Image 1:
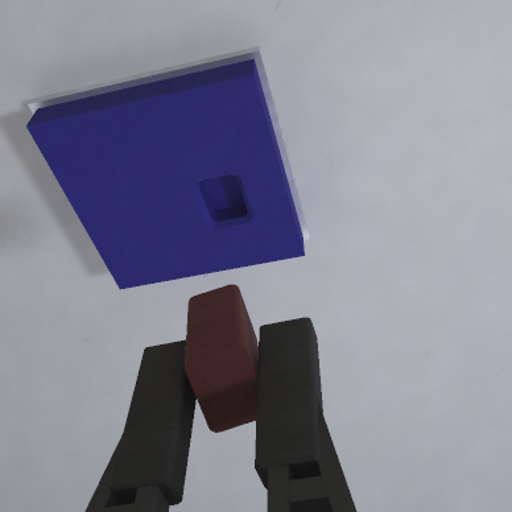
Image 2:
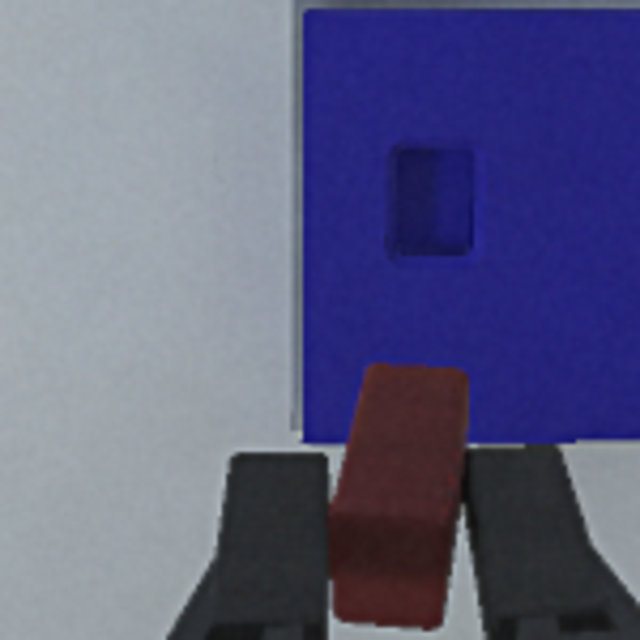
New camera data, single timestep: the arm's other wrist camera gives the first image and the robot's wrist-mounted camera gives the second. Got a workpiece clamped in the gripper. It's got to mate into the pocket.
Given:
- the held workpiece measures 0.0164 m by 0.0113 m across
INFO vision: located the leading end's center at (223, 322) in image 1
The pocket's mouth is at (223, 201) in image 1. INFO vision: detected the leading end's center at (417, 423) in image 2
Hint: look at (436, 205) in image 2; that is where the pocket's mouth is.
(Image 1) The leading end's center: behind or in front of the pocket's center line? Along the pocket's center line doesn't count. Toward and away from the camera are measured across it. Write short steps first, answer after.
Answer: Image 1: leading end at (223, 322), pocket at (223, 201)
Image 2: leading end at (417, 423), pocket at (436, 205)
Let g be the gap along the axis, d the offset away from image 1's camera, and s the offset to the right in image 1
s ≈ 2.3 mm
In image 1 it looks 25.9 mm out along the axis: 0.63 g + 0.78 d - 0.01 s = 25.9
In image 2 it looks 22.1 mm out along the axis: 0.25 g - 0.75 d - 0.61 s = 22.1
Solving: g = 56.6 mm, d = -12.5 mm
=> in front

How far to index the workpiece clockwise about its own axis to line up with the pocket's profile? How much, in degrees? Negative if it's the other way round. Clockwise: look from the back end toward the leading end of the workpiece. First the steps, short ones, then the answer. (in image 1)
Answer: Across its leading end, its midline runs from (198, 330) to (248, 314)
Matched to the pocket, that would run from (198, 329) to (248, 315)
So it's rolled about 2° anticlockwise
=> +2

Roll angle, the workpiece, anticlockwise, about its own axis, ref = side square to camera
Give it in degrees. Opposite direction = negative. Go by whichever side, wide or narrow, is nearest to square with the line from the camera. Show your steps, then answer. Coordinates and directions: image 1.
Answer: Across its leading end, its midline runs from (198, 330) to (248, 314)
Square to the camera, that would run from (197, 324) to (249, 320)
So it's rolled about 15° anticlockwise
=> +15

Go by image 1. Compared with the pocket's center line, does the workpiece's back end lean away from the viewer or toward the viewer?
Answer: toward

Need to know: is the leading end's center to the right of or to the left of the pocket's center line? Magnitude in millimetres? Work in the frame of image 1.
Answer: 2.3 mm right
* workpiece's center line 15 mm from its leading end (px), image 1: (225, 363)
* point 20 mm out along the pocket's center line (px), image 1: (219, 246)
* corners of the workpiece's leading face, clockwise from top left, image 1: (186, 298), (237, 282), (259, 345), (210, 361)
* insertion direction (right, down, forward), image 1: [-0.01, -0.59, 0.81]
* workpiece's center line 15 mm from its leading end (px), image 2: (398, 518)
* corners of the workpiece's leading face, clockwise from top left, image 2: (364, 362), (469, 368), (466, 480), (368, 473)
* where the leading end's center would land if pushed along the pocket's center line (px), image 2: (393, 273)
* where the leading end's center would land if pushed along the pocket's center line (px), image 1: (233, 170)
